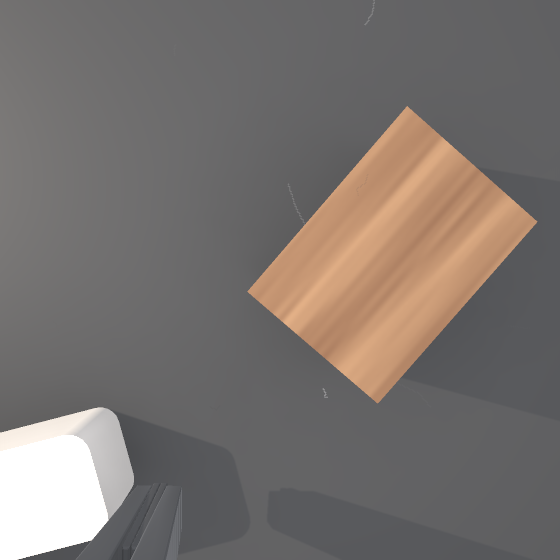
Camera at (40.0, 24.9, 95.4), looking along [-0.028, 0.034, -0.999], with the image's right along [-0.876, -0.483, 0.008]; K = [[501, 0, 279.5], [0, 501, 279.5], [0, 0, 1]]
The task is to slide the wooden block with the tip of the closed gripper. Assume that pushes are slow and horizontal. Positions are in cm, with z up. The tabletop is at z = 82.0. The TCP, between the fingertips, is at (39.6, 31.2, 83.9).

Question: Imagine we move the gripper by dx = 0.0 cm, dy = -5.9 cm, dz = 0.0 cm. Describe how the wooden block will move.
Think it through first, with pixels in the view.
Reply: The push goes from (161, 503) to (284, 282).
In the view, it goes mostly up.
The center of mass is at (373, 257).
The push's line passes left of the center of mass.
Pushing up, left of the center of mass, turns it clockwise.
Answer: It slides, and turns clockwise by about 15° (seen from above).
